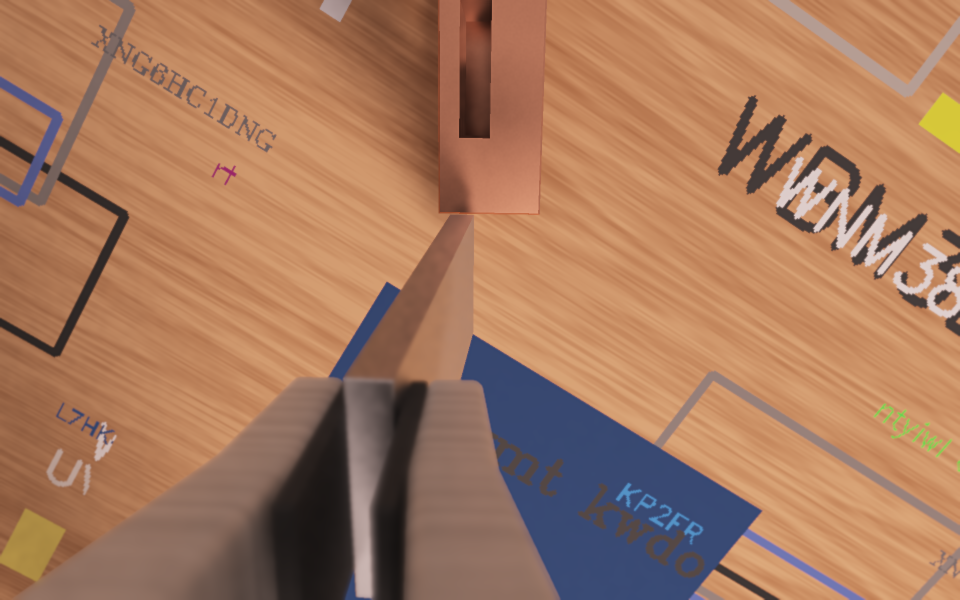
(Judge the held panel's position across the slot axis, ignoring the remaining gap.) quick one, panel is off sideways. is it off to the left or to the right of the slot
to the left
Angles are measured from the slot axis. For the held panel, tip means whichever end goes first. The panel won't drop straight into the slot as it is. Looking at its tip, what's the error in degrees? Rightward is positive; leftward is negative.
+3.8°
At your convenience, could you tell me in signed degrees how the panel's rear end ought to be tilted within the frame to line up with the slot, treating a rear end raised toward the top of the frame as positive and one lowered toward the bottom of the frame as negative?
+3.9°
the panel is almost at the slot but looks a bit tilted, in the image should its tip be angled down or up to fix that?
its tip should be angled down.
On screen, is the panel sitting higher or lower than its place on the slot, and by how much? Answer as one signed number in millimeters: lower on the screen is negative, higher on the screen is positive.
-50 mm
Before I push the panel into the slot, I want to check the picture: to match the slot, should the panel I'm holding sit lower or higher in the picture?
higher
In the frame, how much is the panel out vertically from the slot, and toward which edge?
50 mm, toward the bottom edge
